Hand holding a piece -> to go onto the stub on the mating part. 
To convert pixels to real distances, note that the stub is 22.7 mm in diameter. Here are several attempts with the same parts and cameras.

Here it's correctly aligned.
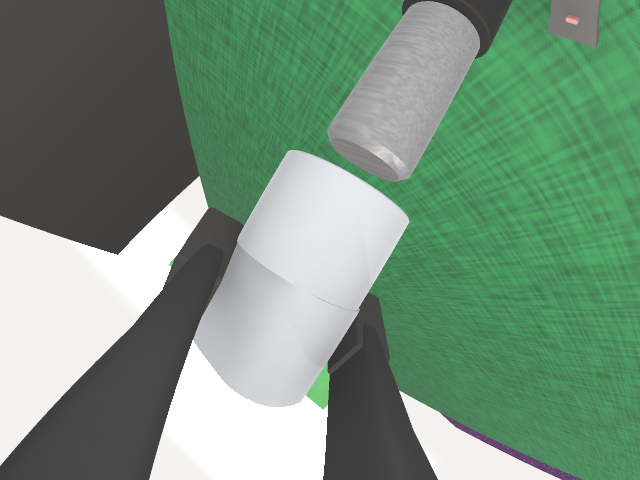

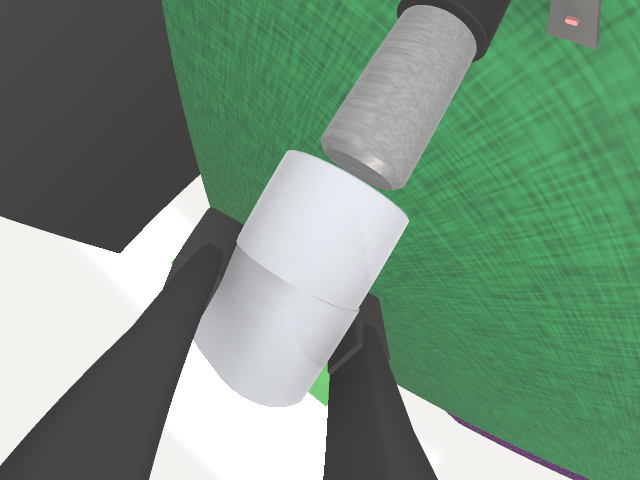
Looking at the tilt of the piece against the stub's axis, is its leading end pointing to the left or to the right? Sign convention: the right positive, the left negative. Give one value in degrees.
0
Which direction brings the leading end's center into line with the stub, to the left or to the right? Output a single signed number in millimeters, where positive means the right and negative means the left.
0.1
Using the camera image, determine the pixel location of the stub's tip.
[357, 170]

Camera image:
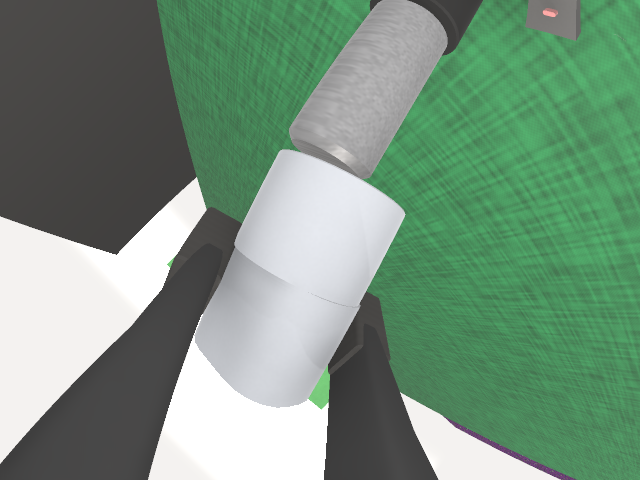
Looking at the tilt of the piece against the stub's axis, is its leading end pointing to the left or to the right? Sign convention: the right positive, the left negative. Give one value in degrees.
-3
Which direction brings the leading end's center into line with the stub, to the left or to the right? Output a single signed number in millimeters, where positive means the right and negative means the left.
-6.3
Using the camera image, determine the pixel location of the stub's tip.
[325, 160]

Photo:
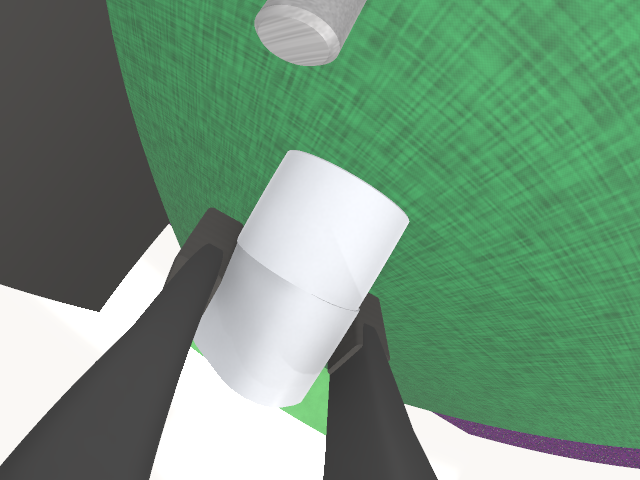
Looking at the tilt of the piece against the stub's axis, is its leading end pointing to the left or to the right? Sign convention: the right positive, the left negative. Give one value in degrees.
8
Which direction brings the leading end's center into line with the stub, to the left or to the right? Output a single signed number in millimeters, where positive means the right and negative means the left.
-26.4
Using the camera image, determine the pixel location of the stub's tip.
[292, 42]

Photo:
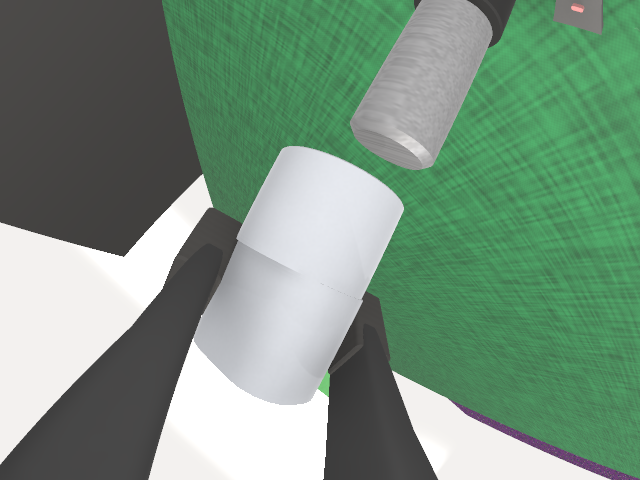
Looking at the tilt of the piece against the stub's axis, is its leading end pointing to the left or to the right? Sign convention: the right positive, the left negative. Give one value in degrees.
-2
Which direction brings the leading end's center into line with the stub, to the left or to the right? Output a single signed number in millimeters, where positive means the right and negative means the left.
6.2
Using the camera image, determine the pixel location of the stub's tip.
[387, 150]

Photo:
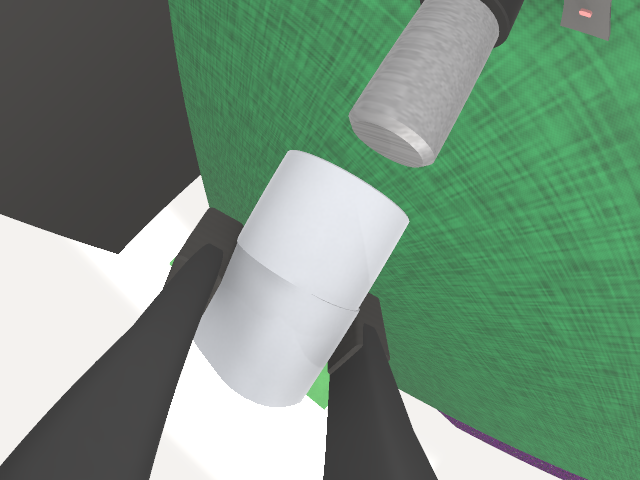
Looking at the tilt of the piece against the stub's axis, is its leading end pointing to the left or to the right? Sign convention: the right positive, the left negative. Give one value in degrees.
0
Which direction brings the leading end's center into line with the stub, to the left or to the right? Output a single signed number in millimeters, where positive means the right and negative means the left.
2.7
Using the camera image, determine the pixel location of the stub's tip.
[386, 145]

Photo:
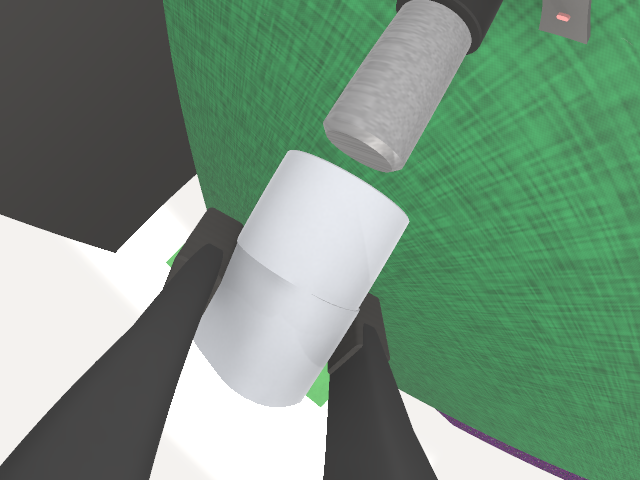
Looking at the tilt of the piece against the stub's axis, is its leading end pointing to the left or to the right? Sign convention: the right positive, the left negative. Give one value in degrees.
0
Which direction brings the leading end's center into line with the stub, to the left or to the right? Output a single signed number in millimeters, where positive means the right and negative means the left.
-2.2
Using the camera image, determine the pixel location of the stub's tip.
[358, 152]
